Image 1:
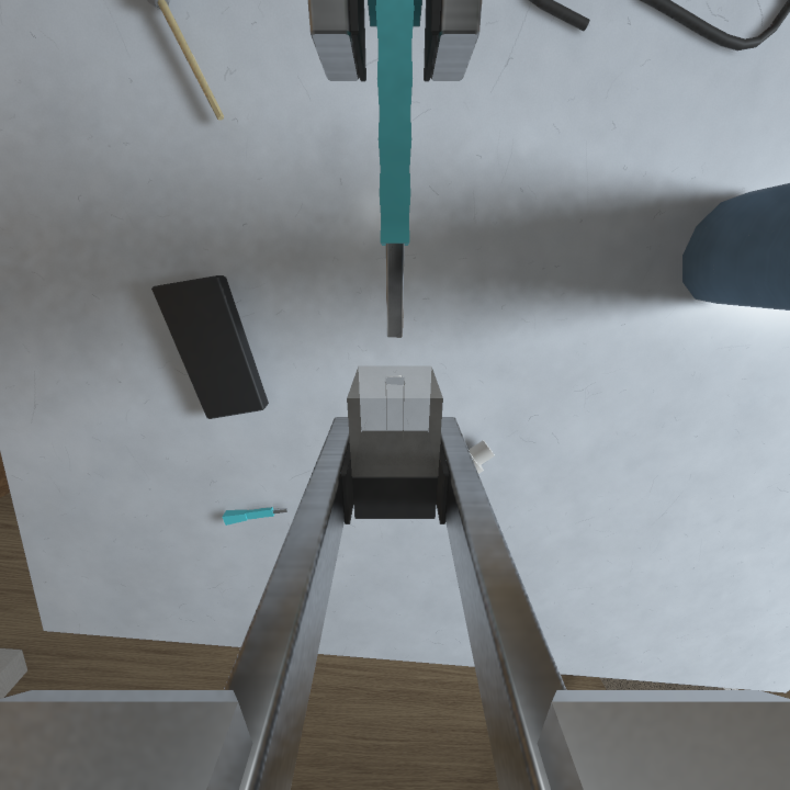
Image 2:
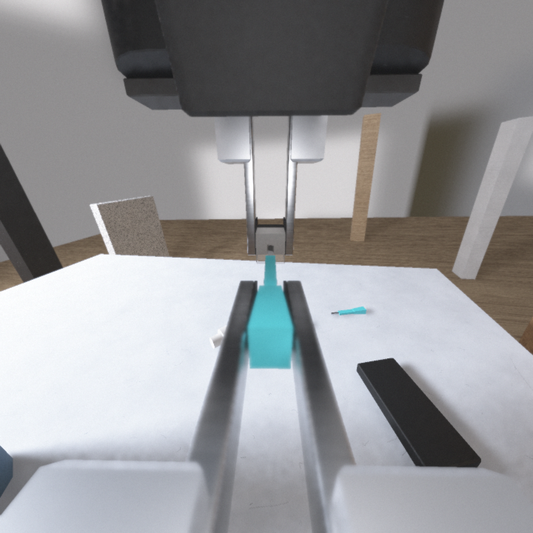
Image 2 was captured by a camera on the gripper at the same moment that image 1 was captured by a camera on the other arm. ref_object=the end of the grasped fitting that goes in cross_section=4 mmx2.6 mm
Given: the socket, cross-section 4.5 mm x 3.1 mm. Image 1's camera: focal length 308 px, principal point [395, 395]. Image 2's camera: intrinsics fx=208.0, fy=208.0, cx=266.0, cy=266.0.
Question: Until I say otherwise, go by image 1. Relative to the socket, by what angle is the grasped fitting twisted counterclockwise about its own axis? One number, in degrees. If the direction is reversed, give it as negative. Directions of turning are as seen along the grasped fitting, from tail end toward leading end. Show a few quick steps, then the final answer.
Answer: Across its leading end, its midline runs from [386, 335] to [403, 335]
Matched to the socket, that would run from [386, 335] to [403, 335]
So it's rolled about 0°
So: 0
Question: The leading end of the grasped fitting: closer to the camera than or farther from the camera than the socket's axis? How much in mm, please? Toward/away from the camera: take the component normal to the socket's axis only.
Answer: 0.0 mm
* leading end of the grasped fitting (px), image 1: [394, 335]
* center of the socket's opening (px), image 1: [394, 380]
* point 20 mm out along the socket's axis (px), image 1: [394, 253]
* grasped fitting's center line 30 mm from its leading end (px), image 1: [394, 96]
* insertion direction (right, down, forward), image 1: [0.00, 0.92, 0.39]
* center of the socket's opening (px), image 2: [270, 249]
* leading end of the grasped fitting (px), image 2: [270, 254]
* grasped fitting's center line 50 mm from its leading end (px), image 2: [270, 322]
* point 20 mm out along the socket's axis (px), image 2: [270, 264]
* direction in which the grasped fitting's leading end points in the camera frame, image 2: [0.02, -0.38, 0.92]
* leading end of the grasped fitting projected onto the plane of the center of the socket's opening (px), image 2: [270, 249]
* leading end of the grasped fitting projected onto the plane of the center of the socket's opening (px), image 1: [394, 380]
